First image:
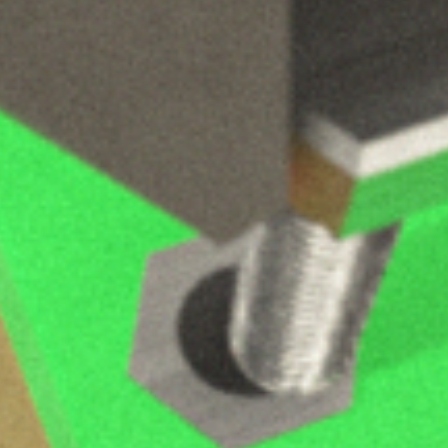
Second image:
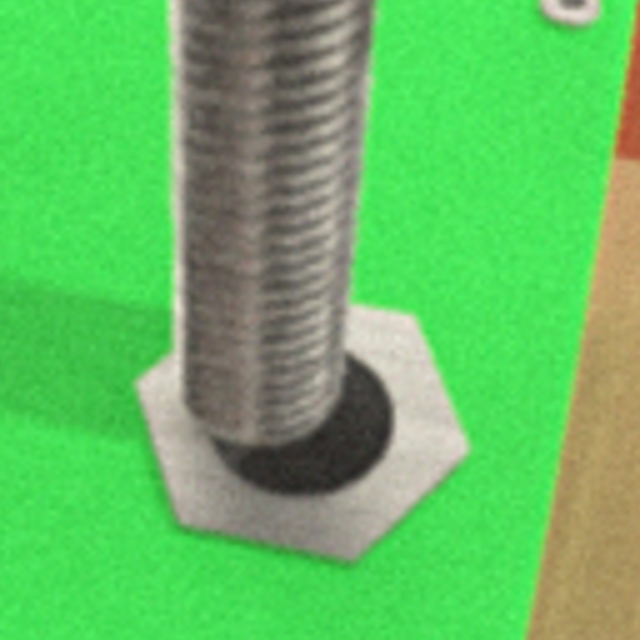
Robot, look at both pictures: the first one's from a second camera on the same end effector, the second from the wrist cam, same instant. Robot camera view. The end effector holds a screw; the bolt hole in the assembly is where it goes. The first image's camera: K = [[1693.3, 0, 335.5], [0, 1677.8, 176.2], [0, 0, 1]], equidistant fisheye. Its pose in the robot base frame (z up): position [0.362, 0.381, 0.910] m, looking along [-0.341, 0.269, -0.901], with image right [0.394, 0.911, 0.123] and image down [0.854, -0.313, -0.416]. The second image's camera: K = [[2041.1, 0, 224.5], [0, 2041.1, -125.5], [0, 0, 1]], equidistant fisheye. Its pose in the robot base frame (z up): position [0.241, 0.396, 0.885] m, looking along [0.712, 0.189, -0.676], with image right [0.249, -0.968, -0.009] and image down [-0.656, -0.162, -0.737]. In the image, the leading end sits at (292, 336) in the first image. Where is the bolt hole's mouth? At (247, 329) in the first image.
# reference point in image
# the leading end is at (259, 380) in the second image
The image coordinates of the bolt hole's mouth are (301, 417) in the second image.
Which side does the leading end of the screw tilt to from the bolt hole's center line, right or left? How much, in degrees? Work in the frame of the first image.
1° right
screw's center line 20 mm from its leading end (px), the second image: (266, 207)
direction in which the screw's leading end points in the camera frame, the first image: [-0.11, 0.41, 0.91]
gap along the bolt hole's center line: 0.3 mm
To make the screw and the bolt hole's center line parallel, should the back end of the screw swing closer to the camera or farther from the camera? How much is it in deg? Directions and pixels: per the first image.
1° farther
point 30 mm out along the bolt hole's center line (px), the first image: (276, 200)
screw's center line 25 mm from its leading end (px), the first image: (319, 237)
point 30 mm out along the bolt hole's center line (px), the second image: (311, 146)
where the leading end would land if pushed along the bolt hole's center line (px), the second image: (259, 382)
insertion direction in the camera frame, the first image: [-0.12, 0.42, 0.90]
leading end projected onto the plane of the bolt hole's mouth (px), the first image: (292, 337)
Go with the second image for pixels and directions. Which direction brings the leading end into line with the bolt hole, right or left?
right
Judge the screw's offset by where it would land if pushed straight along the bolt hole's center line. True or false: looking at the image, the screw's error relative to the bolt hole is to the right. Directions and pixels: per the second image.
False
